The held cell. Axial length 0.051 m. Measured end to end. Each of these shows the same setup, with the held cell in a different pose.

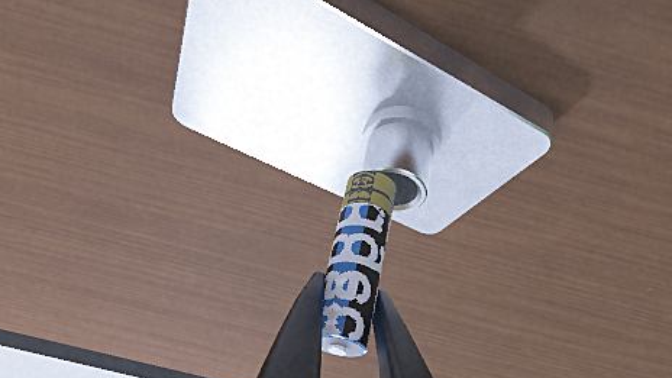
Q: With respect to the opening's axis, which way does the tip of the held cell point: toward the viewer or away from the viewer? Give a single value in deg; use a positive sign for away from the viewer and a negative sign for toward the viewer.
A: 0
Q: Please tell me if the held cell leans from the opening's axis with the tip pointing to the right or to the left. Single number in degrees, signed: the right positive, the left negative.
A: 0
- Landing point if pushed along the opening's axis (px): (371, 186)
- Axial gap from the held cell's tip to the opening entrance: 0 mm

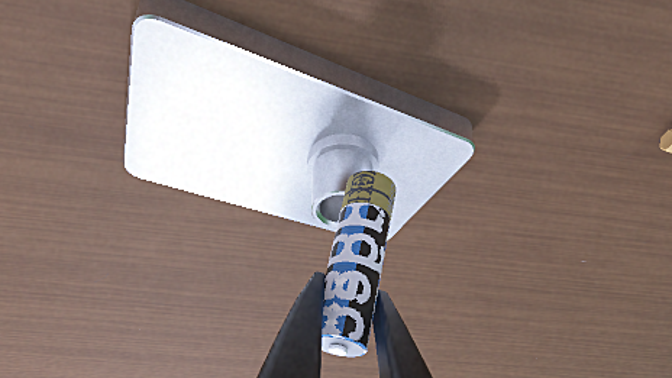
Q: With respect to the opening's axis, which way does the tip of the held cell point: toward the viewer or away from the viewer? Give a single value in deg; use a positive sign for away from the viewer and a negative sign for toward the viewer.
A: -1
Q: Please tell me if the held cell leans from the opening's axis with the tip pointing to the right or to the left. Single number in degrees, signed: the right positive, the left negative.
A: 11
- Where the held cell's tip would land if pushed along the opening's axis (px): (371, 180)
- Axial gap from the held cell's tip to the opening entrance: 2 mm

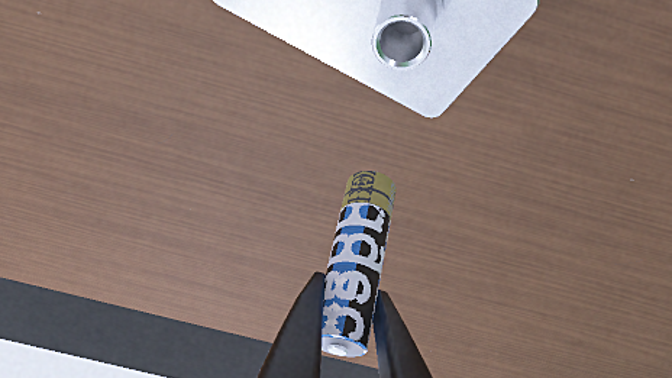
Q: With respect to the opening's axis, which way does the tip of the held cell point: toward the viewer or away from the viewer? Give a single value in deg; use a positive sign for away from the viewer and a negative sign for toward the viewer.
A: 0
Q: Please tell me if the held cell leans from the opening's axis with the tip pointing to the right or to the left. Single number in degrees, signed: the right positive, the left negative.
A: 0
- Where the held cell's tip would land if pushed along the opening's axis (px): (400, 44)
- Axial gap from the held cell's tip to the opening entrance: 60 mm

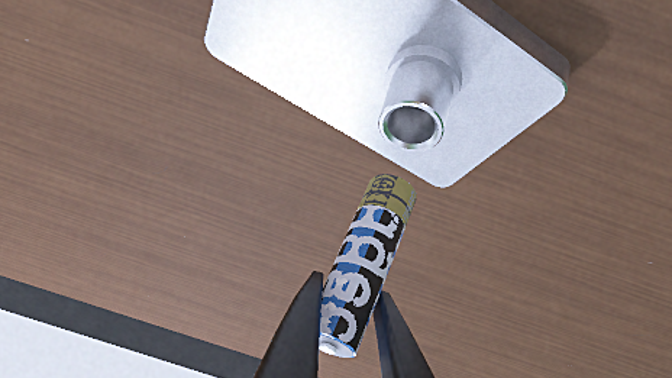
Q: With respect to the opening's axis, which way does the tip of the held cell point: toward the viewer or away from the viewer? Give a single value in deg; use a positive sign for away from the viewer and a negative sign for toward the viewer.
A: -1
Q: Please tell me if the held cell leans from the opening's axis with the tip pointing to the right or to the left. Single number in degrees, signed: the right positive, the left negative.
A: 6
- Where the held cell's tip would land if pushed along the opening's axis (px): (410, 128)
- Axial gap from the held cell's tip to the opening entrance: 24 mm

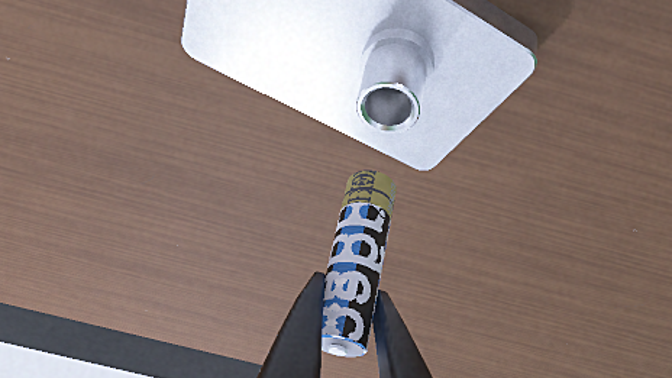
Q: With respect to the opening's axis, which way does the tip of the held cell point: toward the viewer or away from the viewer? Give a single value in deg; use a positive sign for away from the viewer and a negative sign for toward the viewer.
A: 0
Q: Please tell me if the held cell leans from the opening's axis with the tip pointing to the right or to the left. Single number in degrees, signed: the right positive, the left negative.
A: 0
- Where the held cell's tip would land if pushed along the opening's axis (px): (387, 110)
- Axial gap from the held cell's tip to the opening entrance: 30 mm

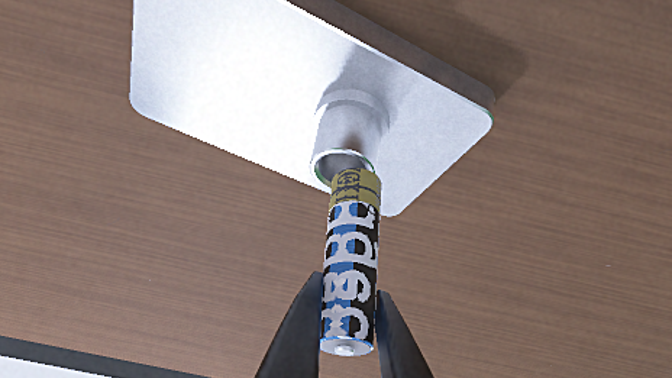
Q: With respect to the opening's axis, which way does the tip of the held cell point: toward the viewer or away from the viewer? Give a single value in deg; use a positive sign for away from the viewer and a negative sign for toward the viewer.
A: 0
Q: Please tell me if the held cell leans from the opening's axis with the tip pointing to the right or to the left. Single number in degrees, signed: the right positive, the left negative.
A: -5
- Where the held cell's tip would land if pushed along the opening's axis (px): (359, 166)
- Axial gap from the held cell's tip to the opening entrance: 6 mm

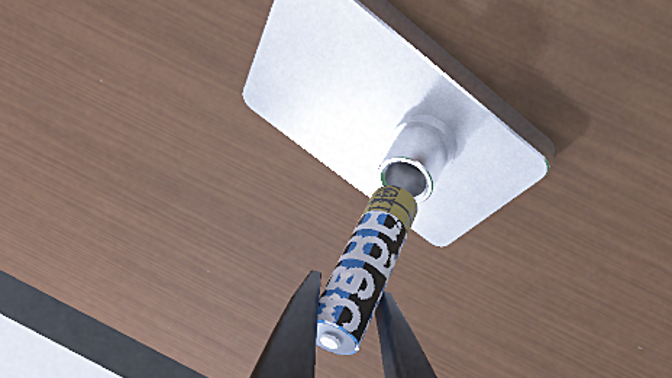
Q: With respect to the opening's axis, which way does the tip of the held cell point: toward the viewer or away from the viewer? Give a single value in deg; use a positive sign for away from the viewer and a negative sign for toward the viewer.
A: 2
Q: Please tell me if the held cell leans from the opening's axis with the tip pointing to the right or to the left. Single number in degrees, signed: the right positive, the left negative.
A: -2
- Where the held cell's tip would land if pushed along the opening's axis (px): (418, 158)
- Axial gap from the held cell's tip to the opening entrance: 22 mm

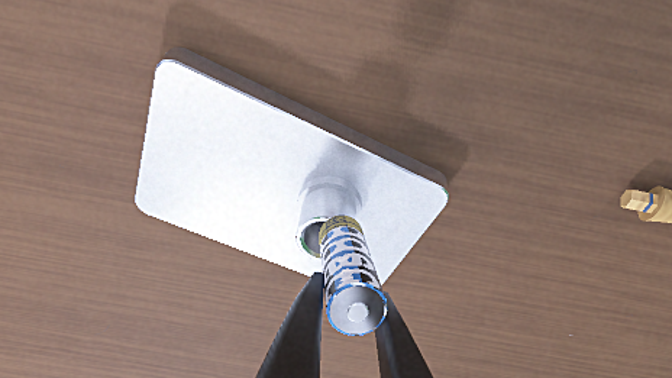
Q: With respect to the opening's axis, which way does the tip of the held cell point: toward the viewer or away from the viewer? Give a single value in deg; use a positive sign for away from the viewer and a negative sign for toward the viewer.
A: 20
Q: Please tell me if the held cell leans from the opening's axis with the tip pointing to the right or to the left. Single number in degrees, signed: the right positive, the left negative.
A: -6
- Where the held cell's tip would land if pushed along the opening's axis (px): (342, 225)
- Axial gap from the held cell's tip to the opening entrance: 6 mm
